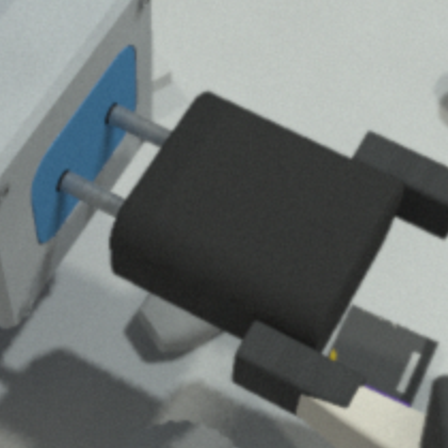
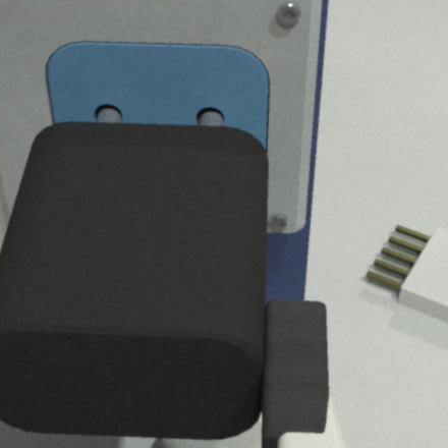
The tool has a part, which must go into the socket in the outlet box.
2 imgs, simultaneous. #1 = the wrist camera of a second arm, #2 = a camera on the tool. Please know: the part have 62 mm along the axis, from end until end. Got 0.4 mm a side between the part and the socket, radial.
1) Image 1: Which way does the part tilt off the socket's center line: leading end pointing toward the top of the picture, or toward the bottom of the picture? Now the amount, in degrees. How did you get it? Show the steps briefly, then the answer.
Leading end at [88, 146]
50 mm back along its center line: [303, 252]
If it were straight, that would be at [303, 252]
The difference has a component of 0.0 px toward the top of the picture
At about 5.04 px/mm, that's 0.0 / 5.04 = 0.0 mm
Its back end leans asin(0.0 / 50) = 0° that way
Answer: 0°
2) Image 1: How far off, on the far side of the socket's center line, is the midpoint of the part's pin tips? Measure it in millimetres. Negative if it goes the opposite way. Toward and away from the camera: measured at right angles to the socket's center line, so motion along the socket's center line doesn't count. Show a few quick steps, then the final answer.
Image 1: leading end at [88, 146], socket at [87, 146]
Image 2: leading end at [160, 117], socket at [159, 116]
Let g be the gap along the axis, d the offset away from image 1's camera, and s the offset downward in image 1
s ≈ -0.2 mm
In image 1 it looks 0.2 mm out along the axis: 0.95 g + 0.32 d = 0.2
In image 2 it looks 0.3 mm across the axis (right is positive): 0.61 d - 0.8 s = 0.3
Solving: g = 0.1 mm, d = 0.2 mm
Answer: 0.2
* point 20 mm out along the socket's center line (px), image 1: [171, 188]
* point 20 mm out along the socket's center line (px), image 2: [147, 188]
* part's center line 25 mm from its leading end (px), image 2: [146, 210]
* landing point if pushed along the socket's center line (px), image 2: [160, 117]
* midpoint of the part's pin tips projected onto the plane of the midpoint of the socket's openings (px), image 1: [87, 145]
